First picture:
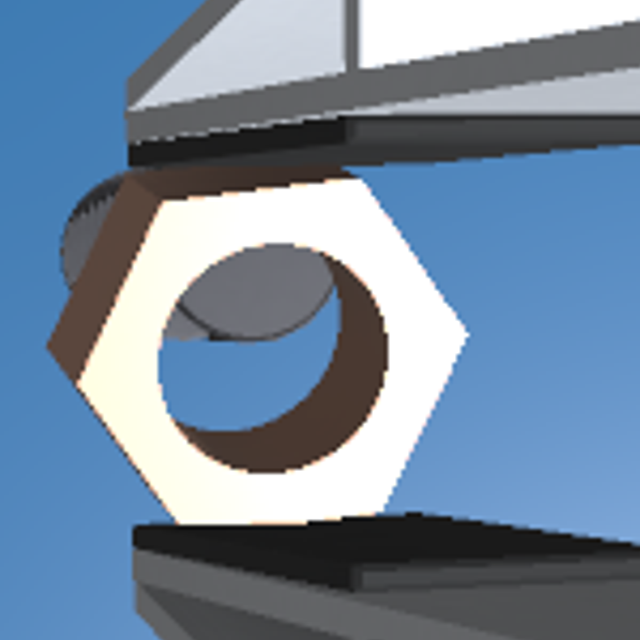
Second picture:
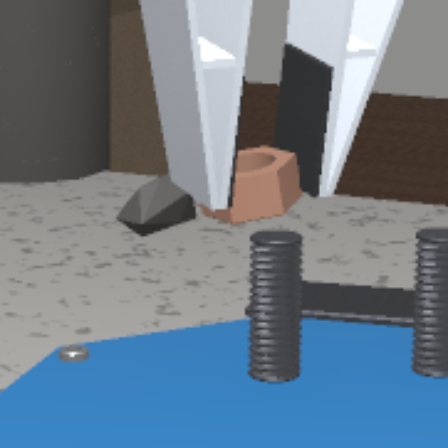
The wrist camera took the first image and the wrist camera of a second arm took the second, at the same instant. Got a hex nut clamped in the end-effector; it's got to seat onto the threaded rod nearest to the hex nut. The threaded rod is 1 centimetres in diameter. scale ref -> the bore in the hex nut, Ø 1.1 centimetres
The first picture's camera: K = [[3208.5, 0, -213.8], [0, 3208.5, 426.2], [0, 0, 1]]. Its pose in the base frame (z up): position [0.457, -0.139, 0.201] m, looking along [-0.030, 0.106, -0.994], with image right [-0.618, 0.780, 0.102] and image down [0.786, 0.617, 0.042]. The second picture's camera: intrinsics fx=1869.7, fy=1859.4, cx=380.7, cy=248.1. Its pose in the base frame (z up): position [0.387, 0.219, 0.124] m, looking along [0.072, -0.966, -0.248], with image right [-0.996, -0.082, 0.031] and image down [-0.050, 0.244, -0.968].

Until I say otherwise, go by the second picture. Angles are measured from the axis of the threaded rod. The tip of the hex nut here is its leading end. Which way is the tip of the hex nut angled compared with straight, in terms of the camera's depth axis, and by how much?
Away from the camera, 6°
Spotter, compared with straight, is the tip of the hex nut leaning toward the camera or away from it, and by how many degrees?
Away from the camera, 6°
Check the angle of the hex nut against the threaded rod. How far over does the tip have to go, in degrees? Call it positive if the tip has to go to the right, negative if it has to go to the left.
-10°
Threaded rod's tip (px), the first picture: (251, 247)
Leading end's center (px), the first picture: (230, 322)
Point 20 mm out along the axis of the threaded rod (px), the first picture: (362, 241)
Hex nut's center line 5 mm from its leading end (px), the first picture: (255, 343)
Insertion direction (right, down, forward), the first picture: [-0.10, -0.04, 0.99]
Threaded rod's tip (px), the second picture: (276, 235)
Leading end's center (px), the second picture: (252, 206)
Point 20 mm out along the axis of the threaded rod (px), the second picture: (278, 128)
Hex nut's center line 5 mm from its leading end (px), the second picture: (248, 181)
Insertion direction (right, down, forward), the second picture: [-0.03, 0.97, 0.25]
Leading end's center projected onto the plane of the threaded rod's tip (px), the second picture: (252, 234)
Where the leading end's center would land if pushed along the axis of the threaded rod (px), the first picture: (205, 321)
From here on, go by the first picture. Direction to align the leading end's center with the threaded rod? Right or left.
Right
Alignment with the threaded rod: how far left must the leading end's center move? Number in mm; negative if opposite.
-2.4
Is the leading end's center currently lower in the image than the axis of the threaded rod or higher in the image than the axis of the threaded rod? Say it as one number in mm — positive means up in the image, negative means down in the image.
-3.8
